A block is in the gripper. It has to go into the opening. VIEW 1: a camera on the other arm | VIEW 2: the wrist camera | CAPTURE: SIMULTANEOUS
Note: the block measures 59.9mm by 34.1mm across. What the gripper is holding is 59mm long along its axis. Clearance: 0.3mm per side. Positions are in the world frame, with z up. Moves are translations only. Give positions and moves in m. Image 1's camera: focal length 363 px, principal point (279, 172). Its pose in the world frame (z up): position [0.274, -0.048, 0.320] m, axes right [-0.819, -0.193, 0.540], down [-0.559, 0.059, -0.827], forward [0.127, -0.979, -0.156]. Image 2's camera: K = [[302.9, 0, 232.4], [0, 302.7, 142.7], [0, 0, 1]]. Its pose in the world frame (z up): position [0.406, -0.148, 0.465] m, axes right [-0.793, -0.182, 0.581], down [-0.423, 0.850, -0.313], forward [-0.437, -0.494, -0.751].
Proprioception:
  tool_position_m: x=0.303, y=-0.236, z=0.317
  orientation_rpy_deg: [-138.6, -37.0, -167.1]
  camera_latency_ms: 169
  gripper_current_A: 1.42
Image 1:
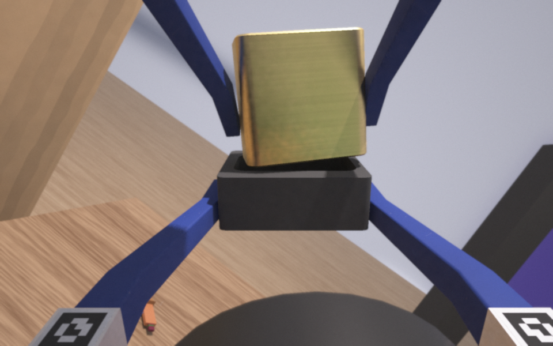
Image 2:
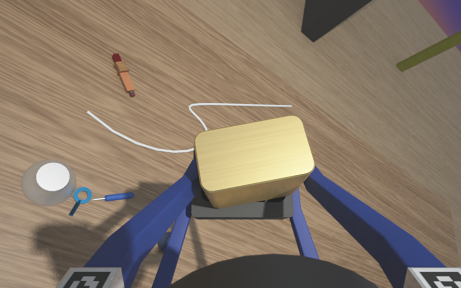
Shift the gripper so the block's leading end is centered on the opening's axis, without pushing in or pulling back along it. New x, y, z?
x=0.307, y=-0.236, z=0.315

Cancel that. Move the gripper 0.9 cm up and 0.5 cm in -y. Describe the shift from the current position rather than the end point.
x=0.000, y=-0.005, z=0.009
